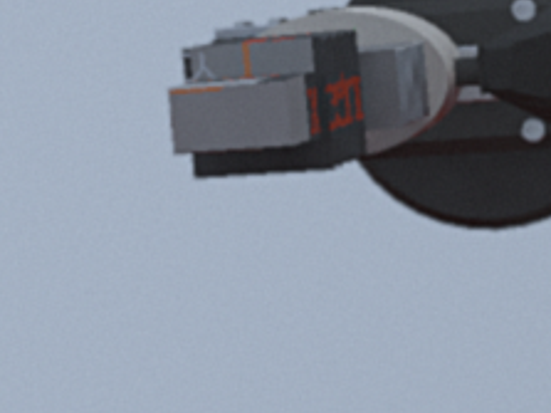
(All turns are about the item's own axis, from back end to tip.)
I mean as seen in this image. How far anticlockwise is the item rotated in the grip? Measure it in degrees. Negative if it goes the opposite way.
0
